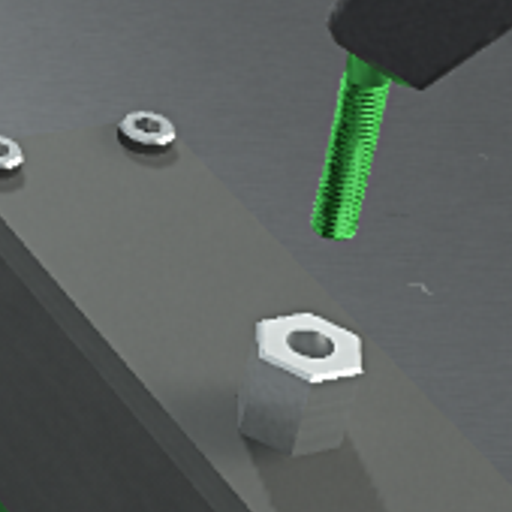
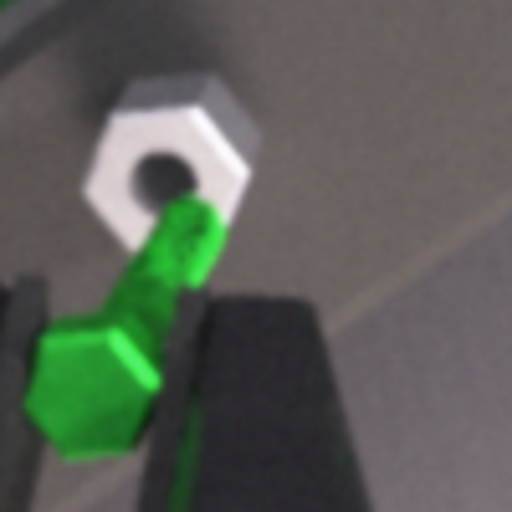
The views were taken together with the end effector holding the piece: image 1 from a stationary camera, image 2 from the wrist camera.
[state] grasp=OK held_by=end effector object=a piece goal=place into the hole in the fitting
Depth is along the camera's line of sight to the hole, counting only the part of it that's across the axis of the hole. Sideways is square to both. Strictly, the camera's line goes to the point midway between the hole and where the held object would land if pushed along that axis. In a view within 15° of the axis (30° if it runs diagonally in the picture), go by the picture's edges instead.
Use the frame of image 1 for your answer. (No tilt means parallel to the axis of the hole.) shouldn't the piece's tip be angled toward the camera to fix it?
yes
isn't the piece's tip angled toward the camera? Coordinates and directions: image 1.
no
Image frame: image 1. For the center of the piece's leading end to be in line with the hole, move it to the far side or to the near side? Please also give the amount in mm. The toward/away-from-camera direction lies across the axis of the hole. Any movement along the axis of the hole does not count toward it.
Near side, 3 mm
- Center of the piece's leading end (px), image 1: (333, 228)
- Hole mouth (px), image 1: (310, 343)
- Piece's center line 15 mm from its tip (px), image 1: (365, 83)
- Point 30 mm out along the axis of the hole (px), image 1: (391, 54)
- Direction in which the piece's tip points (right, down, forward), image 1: [-0.05, 0.77, 0.63]
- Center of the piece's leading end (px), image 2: (192, 227)
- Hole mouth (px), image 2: (163, 184)
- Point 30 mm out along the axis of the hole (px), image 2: (80, 355)
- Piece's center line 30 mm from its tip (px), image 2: (90, 395)
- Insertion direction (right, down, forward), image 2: [0.03, -0.28, 0.96]
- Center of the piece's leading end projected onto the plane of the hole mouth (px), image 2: (214, 176)
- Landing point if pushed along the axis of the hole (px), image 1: (306, 322)
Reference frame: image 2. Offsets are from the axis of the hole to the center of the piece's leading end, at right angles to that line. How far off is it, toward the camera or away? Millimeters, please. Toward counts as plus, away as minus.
+2 mm
